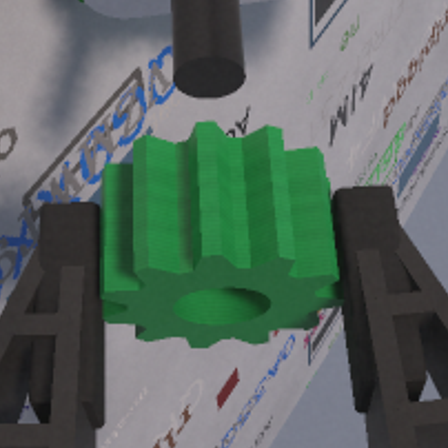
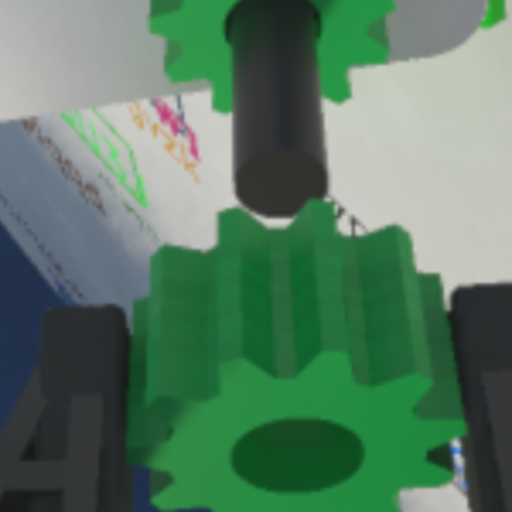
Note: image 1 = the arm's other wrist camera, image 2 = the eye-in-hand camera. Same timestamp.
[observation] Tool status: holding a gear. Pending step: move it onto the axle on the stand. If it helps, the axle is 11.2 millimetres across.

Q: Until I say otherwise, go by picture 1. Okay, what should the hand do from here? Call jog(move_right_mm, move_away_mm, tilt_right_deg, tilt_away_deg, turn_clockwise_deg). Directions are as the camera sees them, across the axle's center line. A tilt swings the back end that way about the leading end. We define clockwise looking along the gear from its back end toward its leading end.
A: jog(0.0, 0.2, 0, 0, 0)
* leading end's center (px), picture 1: (215, 183)
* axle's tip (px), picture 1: (209, 78)
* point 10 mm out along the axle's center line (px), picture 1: (212, 133)
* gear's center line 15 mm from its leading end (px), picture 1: (220, 279)
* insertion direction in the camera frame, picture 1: [-0.07, -0.79, 0.61]
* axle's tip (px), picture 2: (281, 185)
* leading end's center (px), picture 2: (288, 309)
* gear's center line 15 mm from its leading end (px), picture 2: (295, 423)
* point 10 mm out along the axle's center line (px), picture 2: (285, 247)
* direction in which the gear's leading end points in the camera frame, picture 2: [-0.06, -0.64, 0.76]
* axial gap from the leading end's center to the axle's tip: 18.7 mm
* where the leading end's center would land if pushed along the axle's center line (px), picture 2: (281, 186)
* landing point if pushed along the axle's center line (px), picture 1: (209, 77)
